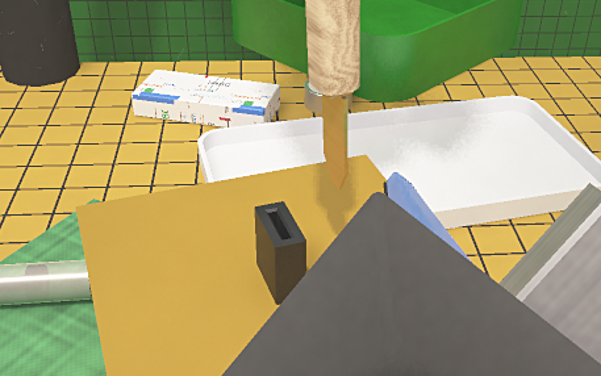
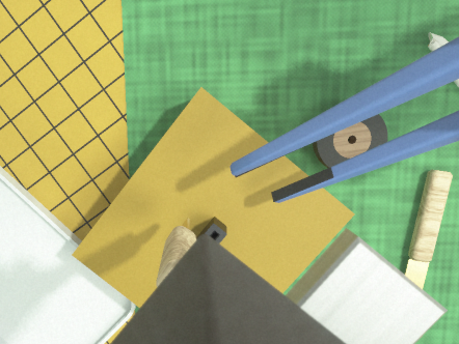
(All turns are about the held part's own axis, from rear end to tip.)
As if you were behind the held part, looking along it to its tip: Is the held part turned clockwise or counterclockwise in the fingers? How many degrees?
counterclockwise, 6 degrees

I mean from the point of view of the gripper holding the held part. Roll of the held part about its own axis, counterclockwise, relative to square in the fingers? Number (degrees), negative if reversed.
6
